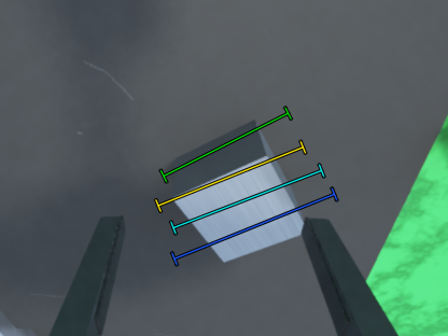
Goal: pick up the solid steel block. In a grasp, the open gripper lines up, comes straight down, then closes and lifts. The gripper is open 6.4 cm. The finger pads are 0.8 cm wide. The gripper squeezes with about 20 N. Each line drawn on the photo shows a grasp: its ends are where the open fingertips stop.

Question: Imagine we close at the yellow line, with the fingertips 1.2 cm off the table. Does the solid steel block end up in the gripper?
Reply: Yes.
